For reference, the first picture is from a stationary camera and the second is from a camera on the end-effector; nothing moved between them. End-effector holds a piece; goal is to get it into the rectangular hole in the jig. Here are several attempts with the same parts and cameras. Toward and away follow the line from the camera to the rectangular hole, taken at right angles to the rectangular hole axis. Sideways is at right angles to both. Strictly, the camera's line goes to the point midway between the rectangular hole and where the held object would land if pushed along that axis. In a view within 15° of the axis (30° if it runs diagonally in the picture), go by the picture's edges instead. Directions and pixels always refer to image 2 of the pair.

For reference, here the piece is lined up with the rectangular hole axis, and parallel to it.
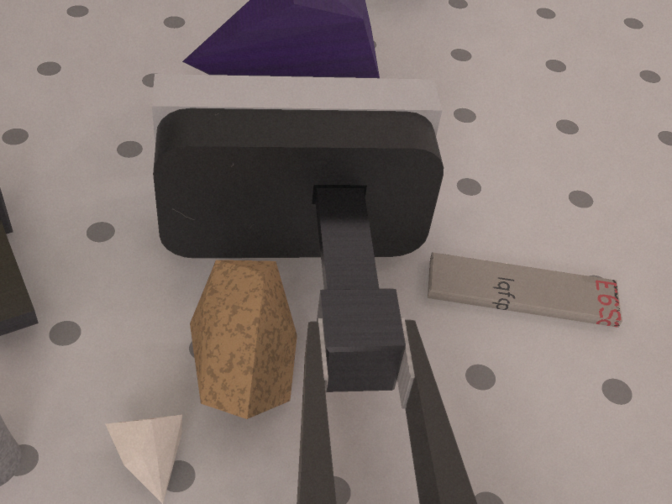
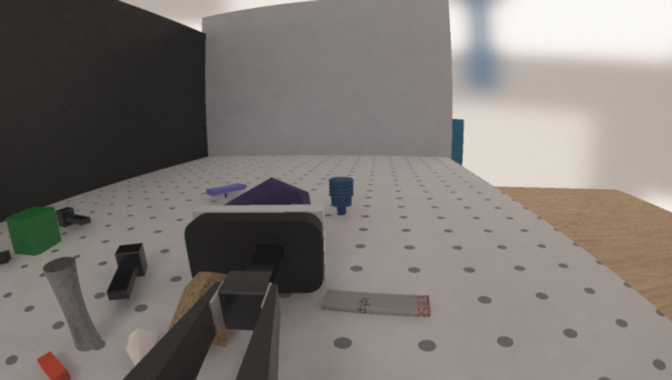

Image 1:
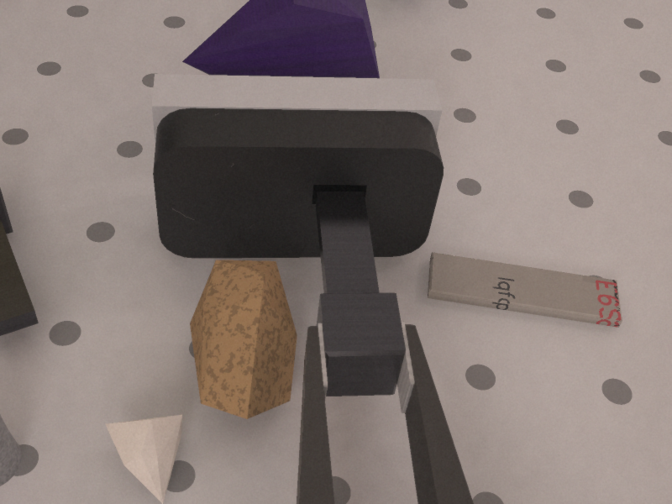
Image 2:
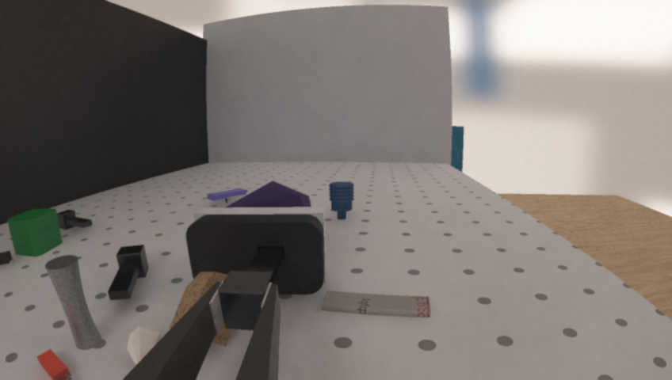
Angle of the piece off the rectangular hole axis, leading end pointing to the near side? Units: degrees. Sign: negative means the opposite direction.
0
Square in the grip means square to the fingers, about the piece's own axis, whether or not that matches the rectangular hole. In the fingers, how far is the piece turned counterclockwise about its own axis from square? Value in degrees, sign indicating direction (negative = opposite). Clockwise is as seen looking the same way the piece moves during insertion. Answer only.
0
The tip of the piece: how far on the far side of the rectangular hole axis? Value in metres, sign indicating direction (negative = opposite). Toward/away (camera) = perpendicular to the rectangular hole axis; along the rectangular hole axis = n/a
0.0002
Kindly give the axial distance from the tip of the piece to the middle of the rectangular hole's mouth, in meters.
0.0019 m

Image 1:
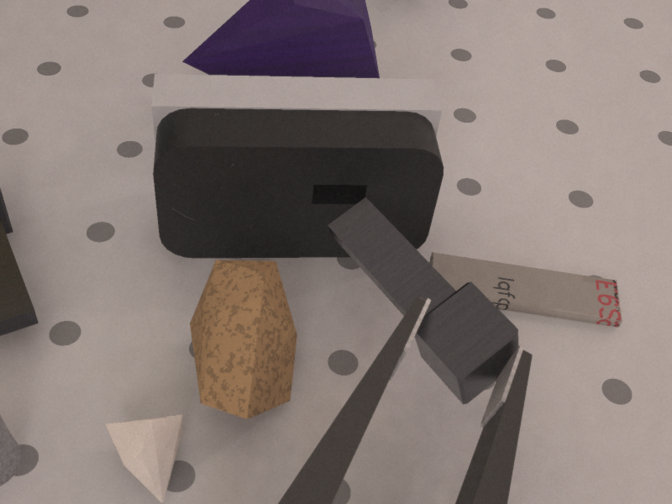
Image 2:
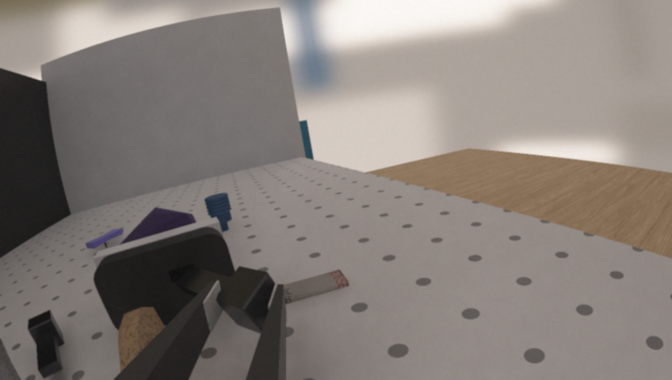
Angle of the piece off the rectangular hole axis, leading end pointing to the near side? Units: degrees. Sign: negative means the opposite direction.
-7
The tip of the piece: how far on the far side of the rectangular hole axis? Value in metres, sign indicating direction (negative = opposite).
-0.0004
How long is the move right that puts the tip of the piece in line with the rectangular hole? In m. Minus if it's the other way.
-0.0022
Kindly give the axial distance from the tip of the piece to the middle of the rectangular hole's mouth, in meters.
0.0105 m

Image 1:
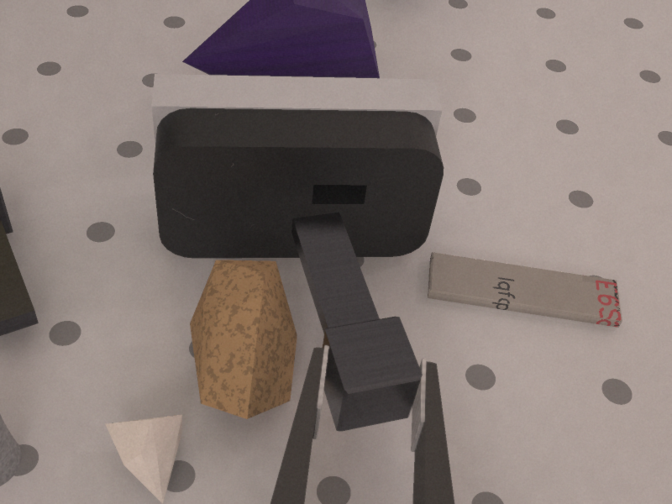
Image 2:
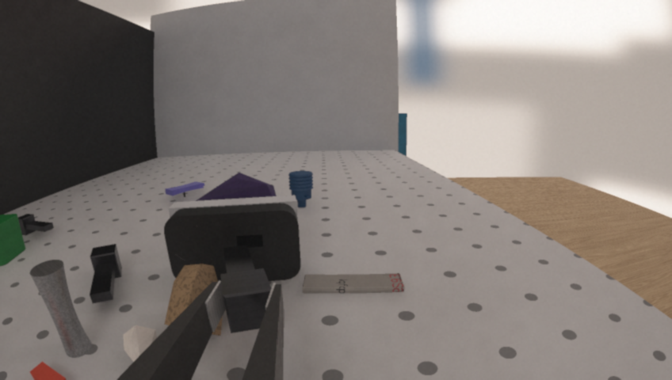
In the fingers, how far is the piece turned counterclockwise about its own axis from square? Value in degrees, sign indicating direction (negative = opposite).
-1
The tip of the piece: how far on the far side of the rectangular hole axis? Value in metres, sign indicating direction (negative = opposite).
0.0042
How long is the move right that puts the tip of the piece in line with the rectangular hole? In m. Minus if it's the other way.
0.0081
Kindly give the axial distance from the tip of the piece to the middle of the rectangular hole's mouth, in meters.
0.0115 m

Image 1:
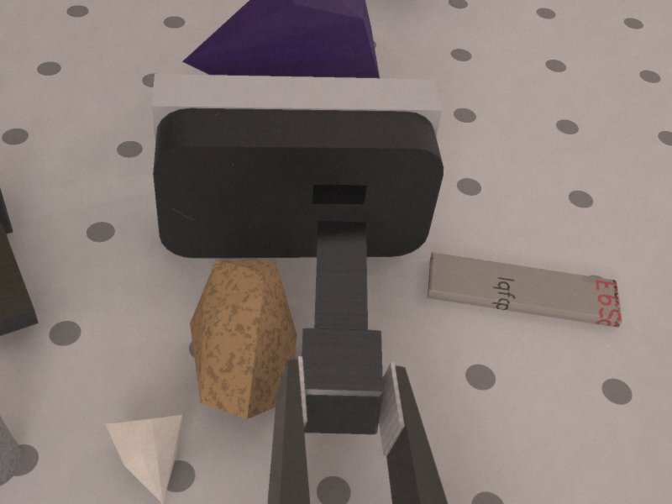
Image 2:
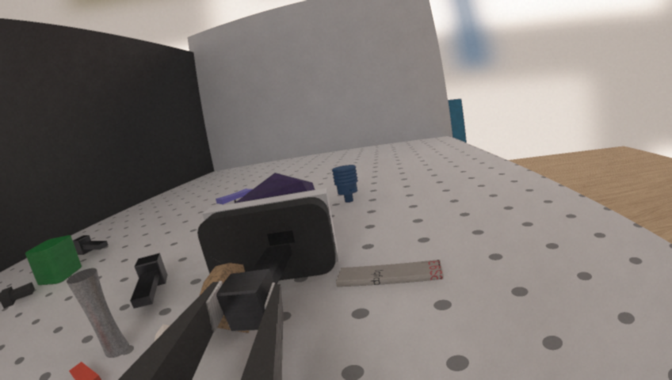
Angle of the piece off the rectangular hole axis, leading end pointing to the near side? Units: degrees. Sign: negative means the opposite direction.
3
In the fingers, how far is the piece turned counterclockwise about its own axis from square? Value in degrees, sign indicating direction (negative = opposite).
12
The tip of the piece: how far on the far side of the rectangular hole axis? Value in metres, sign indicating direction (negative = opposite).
0.0033
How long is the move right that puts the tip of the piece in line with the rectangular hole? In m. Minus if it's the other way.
-0.0022
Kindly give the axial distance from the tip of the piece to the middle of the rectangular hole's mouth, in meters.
0.0123 m
